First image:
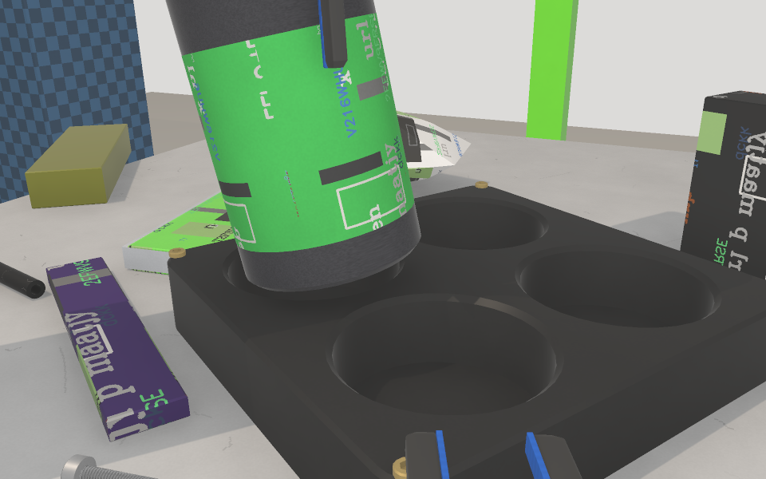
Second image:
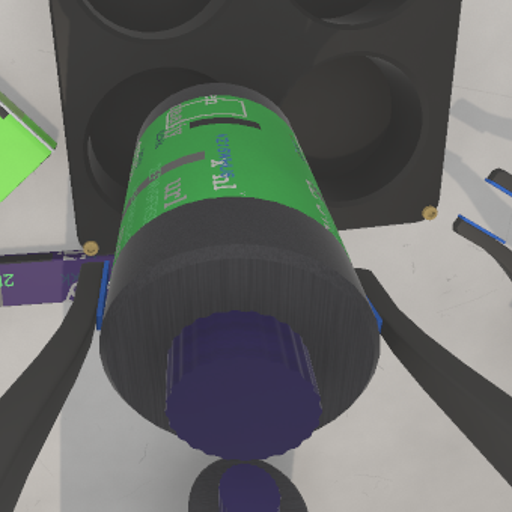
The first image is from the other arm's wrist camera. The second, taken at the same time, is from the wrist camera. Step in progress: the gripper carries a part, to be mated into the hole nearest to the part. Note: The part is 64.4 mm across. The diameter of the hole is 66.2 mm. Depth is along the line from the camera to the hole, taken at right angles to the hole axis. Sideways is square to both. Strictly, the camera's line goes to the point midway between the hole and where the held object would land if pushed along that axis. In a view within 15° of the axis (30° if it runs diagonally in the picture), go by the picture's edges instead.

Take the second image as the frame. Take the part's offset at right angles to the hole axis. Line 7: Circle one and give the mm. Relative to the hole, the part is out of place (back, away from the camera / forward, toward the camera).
Back, away from the camera, 8 mm
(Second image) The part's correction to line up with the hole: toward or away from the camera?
Toward
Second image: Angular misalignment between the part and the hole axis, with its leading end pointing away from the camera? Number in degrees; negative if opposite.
-3.9
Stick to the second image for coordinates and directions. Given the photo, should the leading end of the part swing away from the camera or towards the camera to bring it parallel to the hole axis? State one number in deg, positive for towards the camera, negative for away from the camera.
-3.9
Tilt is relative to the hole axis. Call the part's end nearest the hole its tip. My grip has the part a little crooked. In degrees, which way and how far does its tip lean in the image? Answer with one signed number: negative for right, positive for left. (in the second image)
-11.2°
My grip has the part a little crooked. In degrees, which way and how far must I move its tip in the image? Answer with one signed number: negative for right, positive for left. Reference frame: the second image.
11.2°
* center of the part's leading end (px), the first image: [334, 256]
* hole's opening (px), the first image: [314, 260]
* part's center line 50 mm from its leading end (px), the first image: [301, 120]
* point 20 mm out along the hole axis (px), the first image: [312, 211]
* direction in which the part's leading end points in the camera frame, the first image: [0.21, 0.93, 0.30]
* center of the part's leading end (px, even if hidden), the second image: [214, 155]
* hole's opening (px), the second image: [167, 149]
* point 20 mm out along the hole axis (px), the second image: [173, 167]
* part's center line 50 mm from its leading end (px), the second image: [223, 232]
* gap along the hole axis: 8 mm
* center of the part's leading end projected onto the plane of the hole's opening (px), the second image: [210, 148]
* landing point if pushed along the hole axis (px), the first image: [335, 276]
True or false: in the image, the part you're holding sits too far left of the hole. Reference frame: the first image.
False
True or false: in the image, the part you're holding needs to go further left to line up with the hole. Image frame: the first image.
True
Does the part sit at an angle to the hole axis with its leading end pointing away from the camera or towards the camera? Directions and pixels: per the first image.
towards
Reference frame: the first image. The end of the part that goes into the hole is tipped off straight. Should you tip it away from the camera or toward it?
away
